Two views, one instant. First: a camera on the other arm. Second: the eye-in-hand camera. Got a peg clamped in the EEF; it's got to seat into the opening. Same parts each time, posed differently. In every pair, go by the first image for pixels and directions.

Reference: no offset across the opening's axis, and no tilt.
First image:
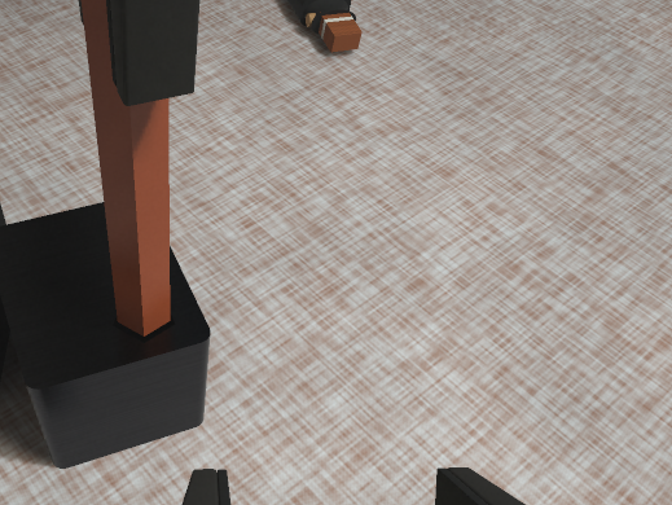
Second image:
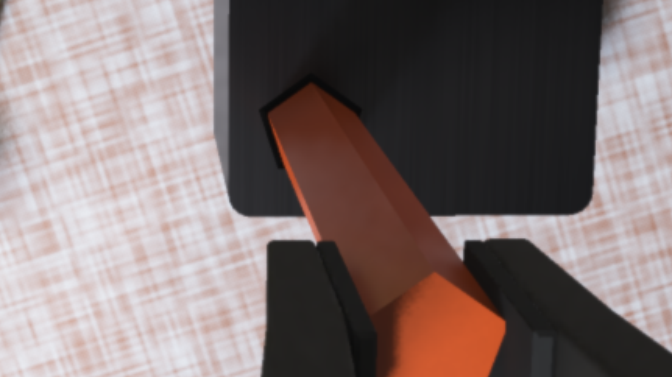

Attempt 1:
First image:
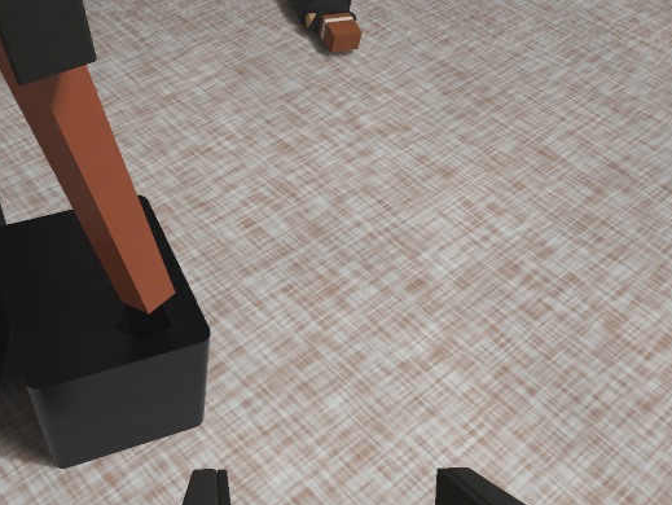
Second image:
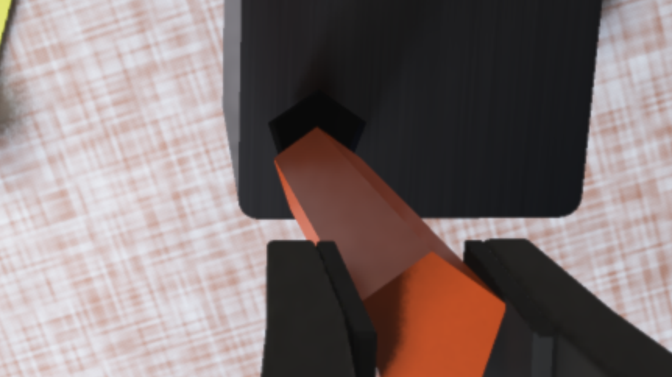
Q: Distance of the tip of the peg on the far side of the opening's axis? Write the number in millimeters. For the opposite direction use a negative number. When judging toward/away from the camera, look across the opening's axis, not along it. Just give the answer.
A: -1
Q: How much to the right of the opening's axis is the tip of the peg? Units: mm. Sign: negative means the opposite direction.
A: 2
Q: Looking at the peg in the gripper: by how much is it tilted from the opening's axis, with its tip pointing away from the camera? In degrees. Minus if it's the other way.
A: 5
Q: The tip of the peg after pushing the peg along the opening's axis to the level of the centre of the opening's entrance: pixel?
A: (149, 319)
